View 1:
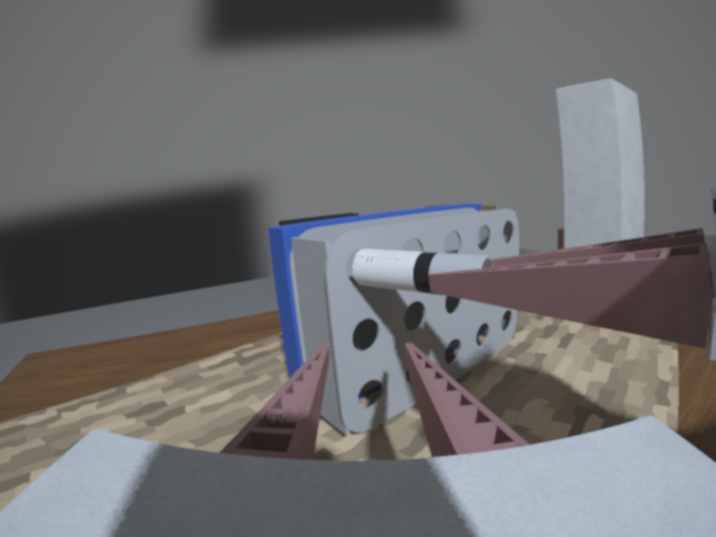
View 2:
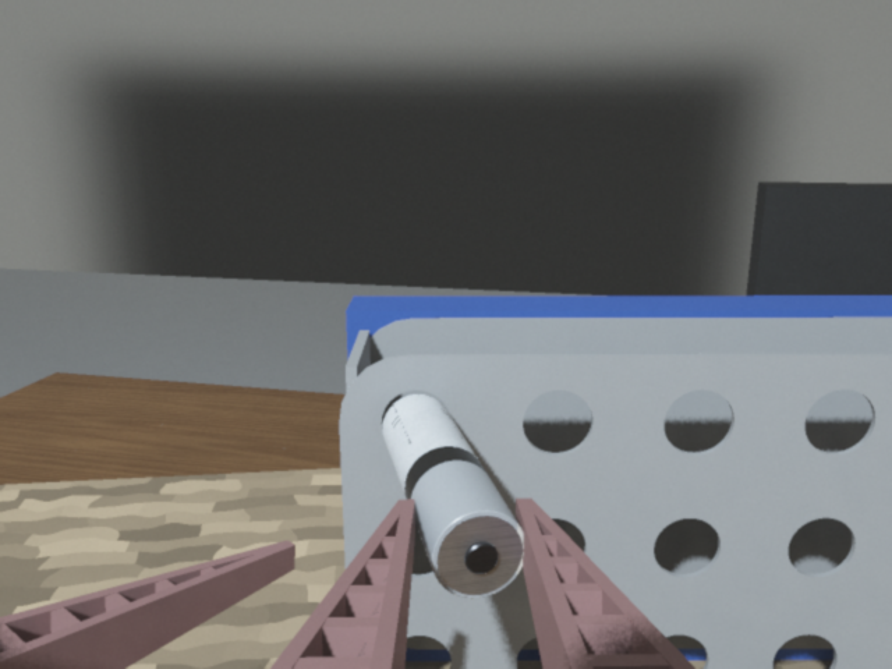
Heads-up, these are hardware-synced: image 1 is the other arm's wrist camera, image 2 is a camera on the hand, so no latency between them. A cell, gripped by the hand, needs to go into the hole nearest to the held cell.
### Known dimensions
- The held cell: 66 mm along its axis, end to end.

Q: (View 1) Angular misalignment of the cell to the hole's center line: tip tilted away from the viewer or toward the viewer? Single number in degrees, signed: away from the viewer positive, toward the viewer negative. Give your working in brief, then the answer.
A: If it were straight, the cell would be seen about 39° from end-on
It's seen about 51° from end-on
Its tail end leans 51 - 39 = 12° away from the viewer, so its tip points toward the viewer
Final answer: -12

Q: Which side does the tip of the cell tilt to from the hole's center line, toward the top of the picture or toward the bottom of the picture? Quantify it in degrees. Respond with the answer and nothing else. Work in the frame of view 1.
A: Down, 4°
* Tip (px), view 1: [363, 266]
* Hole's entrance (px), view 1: [361, 266]
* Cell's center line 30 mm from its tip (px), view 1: [414, 271]
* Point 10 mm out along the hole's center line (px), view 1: [373, 268]
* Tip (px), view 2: [416, 426]
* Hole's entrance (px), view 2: [416, 423]
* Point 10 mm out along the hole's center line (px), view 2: [415, 438]
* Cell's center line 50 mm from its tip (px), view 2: [461, 517]
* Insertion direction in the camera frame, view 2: [0.00, -0.27, 0.96]
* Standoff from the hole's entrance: 1.9 mm
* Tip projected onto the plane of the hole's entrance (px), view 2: [416, 423]
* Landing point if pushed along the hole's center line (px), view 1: [361, 266]

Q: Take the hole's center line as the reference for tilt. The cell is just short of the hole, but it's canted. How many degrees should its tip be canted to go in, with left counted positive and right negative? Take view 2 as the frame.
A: -12°

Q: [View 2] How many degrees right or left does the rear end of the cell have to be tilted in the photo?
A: 12° left.
